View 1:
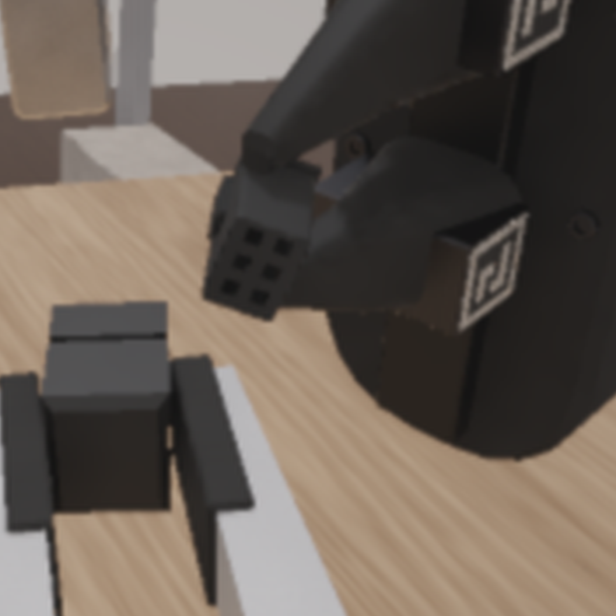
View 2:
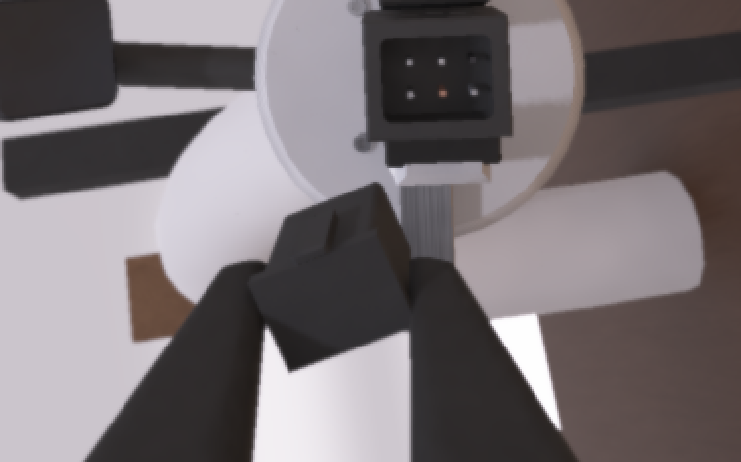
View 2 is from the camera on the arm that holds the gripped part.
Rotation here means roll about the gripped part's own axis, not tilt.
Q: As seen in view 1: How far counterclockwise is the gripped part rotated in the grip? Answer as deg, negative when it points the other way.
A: -20
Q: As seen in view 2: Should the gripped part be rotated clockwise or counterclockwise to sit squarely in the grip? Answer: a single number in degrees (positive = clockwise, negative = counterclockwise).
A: 20
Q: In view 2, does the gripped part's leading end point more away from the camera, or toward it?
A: away
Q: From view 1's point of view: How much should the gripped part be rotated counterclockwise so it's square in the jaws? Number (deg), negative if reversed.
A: 20
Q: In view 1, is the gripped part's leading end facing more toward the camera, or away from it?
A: toward
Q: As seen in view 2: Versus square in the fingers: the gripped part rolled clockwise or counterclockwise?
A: counterclockwise
